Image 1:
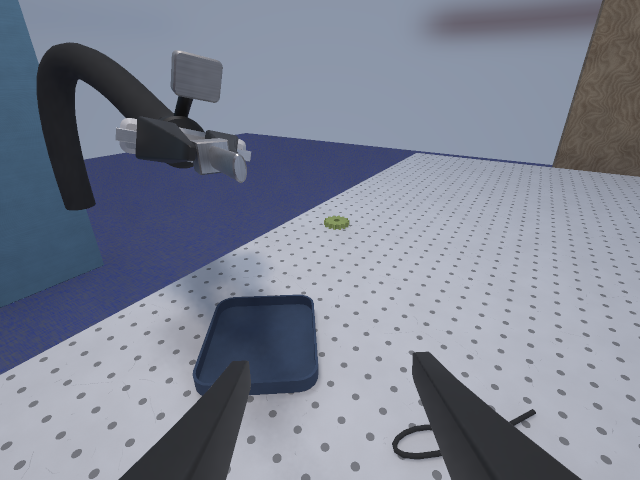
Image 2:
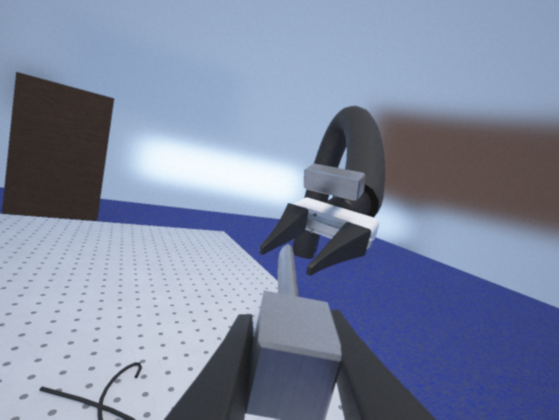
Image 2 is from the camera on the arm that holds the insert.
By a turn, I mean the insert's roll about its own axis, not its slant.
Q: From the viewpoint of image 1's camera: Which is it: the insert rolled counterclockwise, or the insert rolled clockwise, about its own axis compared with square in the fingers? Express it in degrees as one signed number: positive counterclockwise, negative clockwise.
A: 15
